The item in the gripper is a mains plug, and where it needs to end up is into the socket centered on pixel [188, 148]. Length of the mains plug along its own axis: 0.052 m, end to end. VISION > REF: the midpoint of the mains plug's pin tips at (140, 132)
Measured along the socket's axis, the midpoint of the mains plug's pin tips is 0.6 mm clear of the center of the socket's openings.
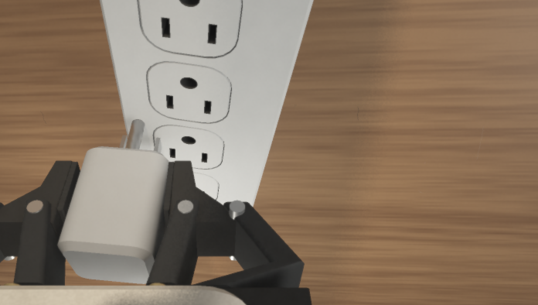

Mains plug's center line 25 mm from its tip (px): (127, 191)
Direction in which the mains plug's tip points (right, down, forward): [0.09, -0.82, 0.57]
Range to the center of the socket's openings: 17.4 cm
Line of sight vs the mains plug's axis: 54°
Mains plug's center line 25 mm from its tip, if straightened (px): (124, 192)
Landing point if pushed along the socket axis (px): (141, 131)
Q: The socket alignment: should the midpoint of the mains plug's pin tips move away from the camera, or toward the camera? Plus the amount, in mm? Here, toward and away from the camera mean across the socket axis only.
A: Away, 4.5 mm
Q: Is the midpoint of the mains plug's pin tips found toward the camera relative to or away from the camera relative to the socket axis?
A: Toward
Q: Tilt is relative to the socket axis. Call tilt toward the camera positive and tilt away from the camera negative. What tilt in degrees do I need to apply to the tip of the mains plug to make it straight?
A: +3°
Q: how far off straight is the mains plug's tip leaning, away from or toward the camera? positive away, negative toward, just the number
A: +3°
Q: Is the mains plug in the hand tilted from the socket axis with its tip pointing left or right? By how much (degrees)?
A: Left, 2°
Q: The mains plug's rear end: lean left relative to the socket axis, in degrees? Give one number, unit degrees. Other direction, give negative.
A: -2
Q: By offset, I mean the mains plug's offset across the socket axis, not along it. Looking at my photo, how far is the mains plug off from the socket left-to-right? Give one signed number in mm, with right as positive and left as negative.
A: -18.7 mm
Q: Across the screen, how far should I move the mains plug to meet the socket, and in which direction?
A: 18.7 mm to the right
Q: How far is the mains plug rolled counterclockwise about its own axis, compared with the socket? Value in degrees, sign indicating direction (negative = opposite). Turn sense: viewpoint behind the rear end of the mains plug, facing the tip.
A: 3
